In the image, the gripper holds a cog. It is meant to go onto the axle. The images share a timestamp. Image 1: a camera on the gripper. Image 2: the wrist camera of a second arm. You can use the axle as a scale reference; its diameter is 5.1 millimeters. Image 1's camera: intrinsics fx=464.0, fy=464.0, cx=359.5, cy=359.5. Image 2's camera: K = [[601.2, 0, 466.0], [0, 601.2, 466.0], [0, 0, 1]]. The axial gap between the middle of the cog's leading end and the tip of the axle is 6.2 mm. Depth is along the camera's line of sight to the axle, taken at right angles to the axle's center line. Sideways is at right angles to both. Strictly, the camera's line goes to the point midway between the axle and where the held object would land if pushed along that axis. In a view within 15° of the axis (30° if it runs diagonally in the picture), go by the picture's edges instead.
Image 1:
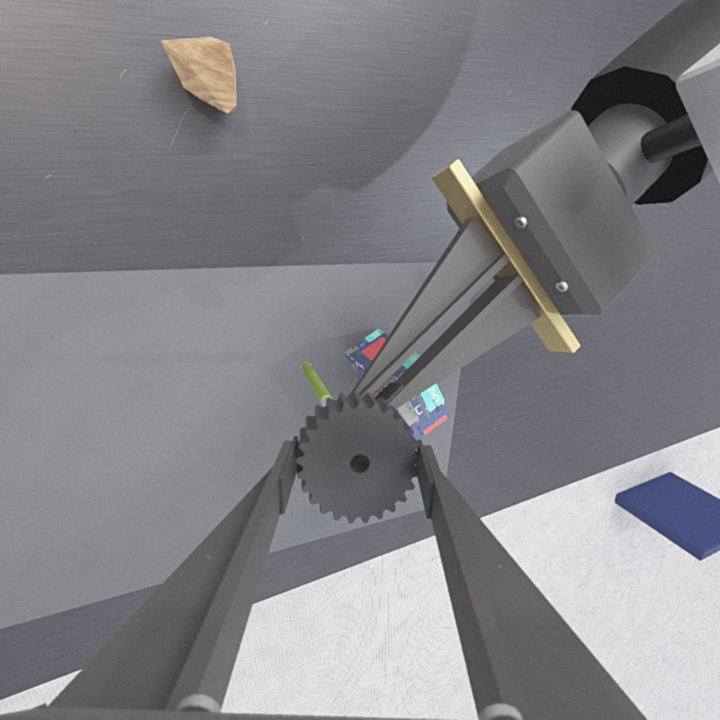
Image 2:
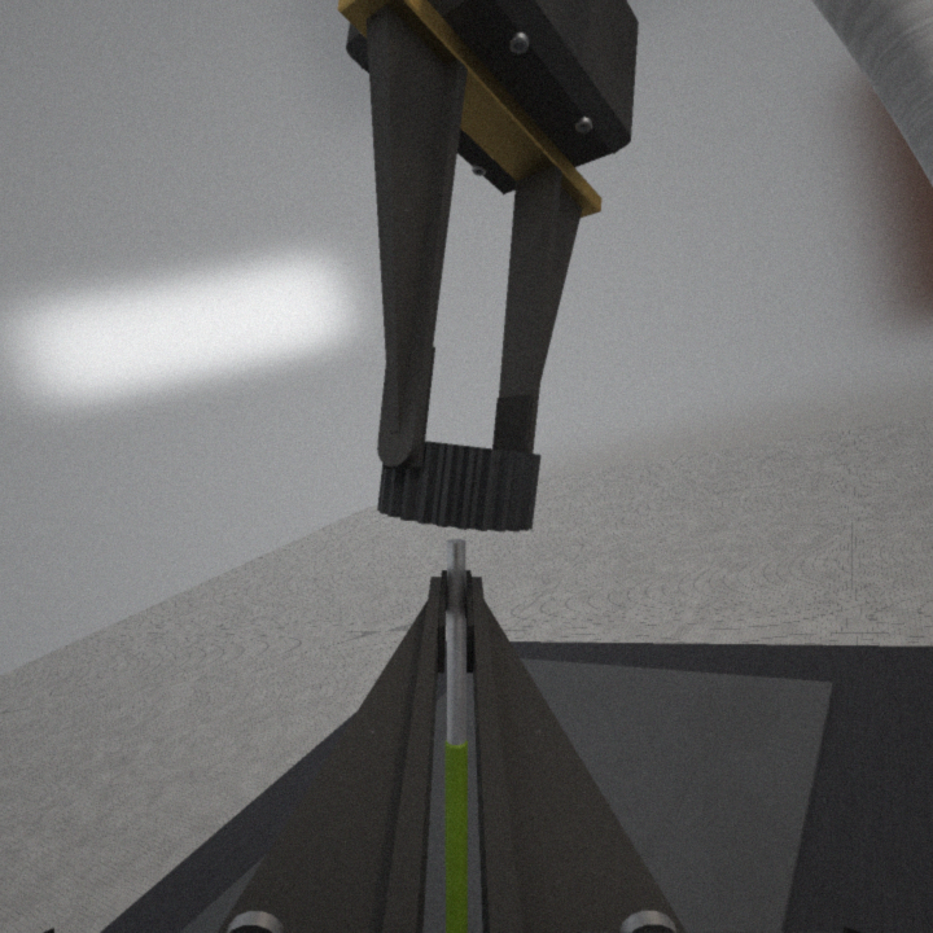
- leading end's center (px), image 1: [353, 446]
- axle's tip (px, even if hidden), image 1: [349, 439]
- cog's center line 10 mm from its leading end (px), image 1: [356, 454]
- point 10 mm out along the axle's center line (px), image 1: [355, 449]
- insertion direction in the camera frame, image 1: [-0.23, -0.18, 0.96]
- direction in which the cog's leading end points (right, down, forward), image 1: [-0.12, -0.12, 0.99]
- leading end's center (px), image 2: [455, 518]
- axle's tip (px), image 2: [456, 540]
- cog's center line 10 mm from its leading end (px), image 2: [459, 481]
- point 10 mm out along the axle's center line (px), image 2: [456, 504]
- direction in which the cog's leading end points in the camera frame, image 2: [-0.12, 0.99, 0.03]
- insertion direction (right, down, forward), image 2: [0.00, 1.00, 0.07]
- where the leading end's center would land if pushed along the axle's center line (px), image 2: [455, 540]
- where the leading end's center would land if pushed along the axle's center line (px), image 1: [349, 440]

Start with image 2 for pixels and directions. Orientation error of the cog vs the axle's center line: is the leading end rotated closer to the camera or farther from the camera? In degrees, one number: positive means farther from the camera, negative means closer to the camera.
-2
